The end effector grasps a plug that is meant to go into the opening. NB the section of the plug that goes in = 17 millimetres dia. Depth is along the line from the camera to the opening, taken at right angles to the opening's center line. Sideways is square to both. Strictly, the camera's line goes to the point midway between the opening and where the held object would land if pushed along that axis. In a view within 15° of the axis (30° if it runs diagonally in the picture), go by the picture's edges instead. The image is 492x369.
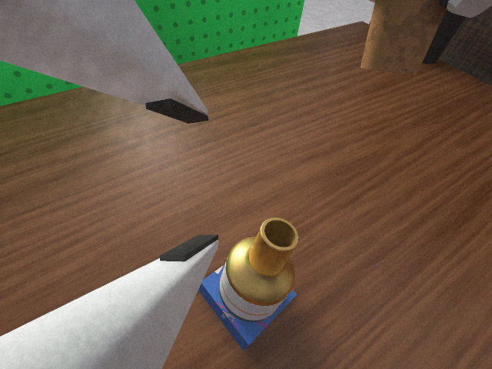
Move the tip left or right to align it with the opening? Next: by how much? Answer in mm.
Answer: 4.8 mm left
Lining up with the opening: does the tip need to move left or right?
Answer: Left
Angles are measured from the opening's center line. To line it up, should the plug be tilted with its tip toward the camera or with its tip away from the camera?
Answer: Tilt it 10° with its tip away from the camera.
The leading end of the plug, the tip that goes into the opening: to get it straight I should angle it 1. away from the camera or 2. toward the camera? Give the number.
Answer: 1
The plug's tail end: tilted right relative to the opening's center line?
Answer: No
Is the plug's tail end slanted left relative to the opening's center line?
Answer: Yes
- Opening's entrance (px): (280, 233)
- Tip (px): (387, 70)
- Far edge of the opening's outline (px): (286, 222)
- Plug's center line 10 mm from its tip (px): (400, 31)
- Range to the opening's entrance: 14.0 cm
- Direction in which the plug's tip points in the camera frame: [-0.09, 0.87, 0.49]
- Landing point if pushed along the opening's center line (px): (288, 237)
